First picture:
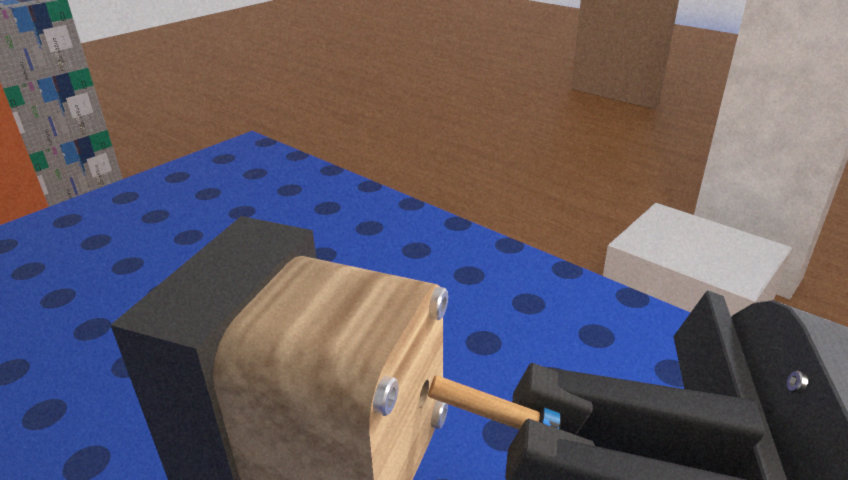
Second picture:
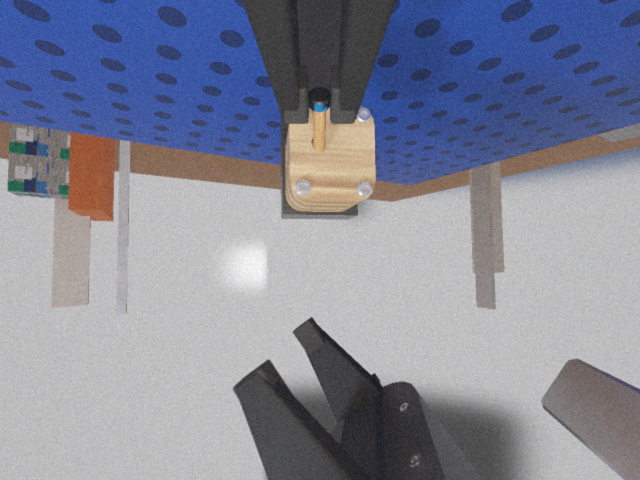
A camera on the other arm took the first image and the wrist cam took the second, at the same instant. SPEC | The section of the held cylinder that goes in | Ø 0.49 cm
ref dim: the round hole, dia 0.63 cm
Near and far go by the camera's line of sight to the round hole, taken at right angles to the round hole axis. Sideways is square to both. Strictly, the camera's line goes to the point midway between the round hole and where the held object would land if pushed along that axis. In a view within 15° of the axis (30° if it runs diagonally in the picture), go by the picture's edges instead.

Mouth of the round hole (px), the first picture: (424, 394)
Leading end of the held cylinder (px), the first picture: (431, 385)
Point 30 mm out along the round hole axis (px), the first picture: (561, 430)
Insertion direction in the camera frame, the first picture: [-0.94, -0.18, 0.30]
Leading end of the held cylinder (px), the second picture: (319, 148)
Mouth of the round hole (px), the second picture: (318, 142)
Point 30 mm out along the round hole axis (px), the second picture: (333, 108)
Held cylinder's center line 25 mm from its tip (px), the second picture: (319, 102)
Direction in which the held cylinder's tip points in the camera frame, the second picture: [0.00, 0.35, 0.94]
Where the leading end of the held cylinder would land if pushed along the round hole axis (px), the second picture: (318, 150)
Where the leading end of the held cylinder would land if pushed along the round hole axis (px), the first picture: (423, 383)
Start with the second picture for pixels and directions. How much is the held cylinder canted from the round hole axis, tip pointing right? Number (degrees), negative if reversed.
+16
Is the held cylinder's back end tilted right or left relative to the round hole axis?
Left
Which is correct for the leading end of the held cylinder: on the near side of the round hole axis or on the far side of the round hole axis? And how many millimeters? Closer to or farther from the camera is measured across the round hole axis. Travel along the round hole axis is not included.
Near side, 2.9 mm
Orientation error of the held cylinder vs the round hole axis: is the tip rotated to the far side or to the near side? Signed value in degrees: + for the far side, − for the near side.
-13
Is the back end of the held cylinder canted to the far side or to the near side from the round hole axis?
Far side
